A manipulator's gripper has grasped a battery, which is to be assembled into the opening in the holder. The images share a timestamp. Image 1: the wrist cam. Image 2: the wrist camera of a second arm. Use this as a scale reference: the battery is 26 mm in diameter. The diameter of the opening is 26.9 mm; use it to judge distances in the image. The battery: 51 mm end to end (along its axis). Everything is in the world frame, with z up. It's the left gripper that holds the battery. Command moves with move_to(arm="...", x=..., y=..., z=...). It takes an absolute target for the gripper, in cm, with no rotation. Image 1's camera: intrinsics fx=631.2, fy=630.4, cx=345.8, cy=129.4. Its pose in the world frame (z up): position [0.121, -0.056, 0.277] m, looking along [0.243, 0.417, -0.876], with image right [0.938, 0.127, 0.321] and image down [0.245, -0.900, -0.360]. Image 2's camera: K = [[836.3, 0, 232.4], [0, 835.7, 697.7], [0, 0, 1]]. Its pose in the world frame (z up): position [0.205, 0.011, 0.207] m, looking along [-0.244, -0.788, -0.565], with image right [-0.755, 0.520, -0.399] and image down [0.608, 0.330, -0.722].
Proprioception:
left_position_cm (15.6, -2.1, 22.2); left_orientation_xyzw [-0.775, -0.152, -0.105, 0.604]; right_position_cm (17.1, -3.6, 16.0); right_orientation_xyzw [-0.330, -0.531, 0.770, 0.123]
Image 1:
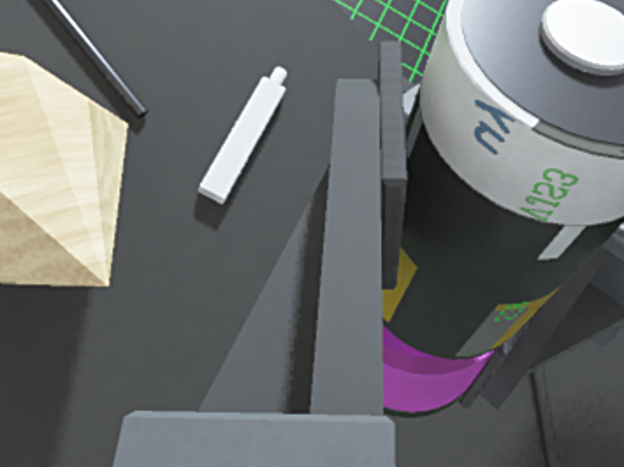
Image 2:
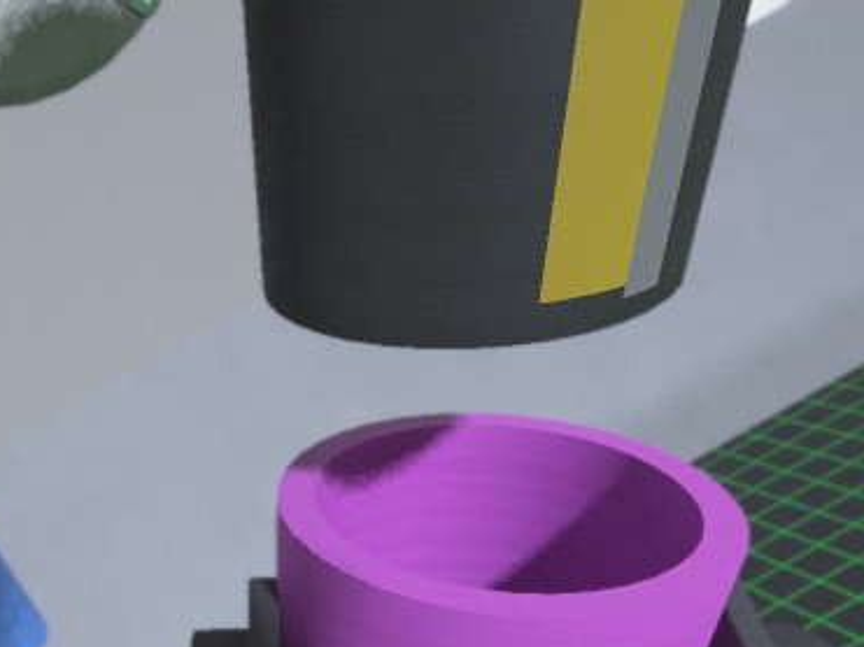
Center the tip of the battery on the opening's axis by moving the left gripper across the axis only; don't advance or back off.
move_to(arm="left", x=15.5, y=-1.6, z=22.0)

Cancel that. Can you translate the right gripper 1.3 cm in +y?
move_to(arm="right", x=17.1, y=-2.3, z=16.0)
